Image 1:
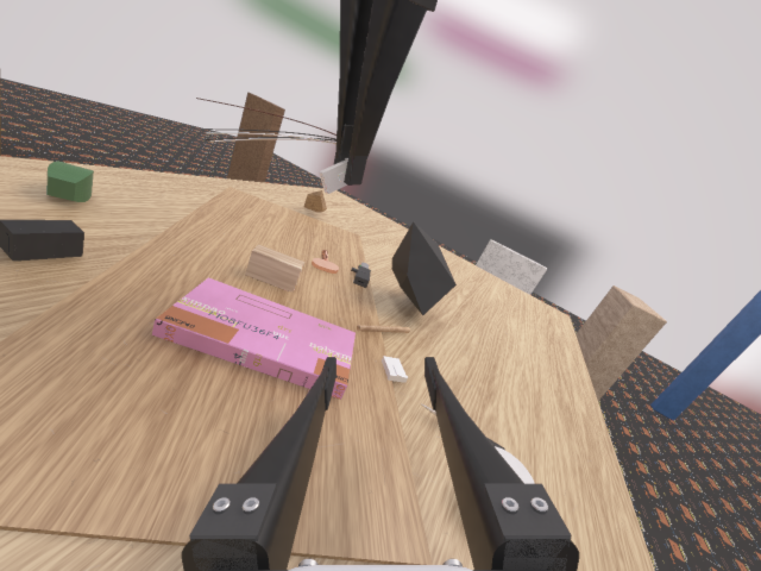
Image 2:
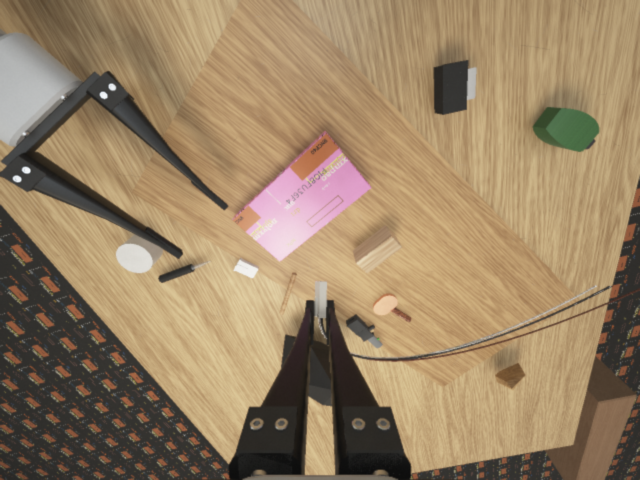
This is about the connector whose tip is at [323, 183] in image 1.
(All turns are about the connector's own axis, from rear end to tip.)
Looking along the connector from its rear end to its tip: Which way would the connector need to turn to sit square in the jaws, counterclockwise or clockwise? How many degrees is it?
Counterclockwise, 12.7°
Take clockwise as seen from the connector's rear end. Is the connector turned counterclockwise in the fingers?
No
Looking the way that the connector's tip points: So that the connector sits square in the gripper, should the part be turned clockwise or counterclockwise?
Counterclockwise
